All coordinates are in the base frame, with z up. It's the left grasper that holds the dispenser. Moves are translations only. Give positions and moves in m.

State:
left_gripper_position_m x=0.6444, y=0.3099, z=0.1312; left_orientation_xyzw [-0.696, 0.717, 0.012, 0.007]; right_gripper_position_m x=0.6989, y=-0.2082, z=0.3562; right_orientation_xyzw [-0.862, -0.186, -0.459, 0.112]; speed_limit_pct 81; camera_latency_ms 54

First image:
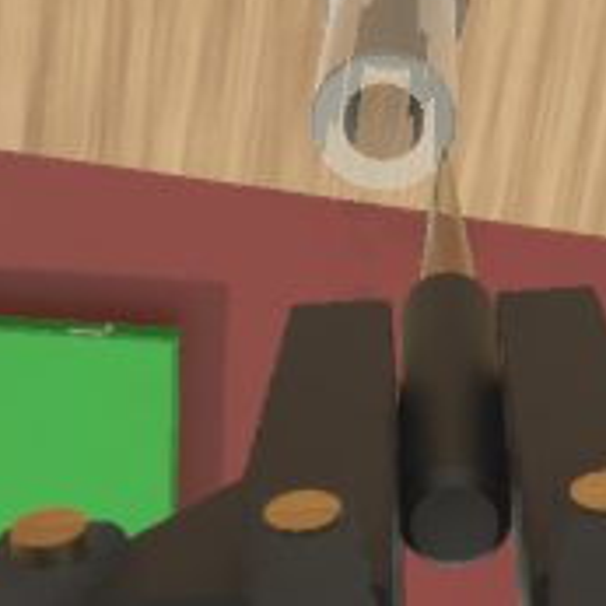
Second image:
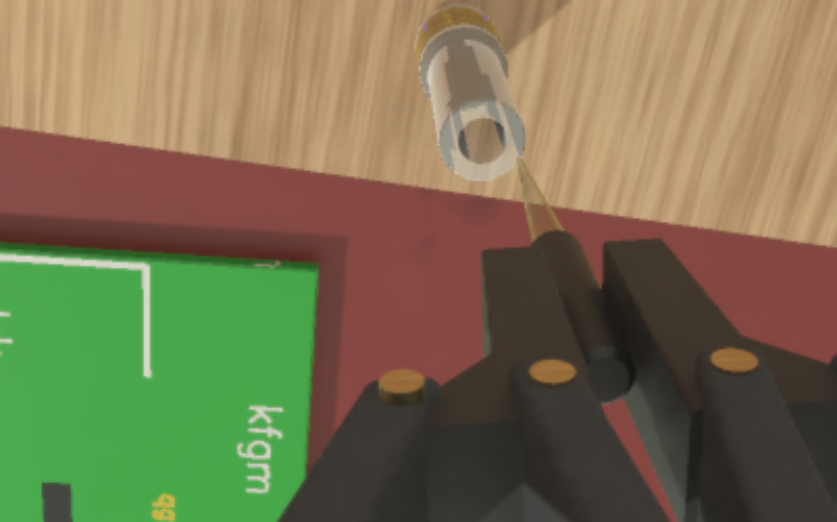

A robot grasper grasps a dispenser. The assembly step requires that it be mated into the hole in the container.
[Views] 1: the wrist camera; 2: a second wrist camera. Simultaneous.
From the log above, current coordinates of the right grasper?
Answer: x=0.6989, y=-0.2082, z=0.3562

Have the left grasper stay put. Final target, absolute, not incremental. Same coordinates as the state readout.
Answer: x=0.6444, y=0.3099, z=0.1312
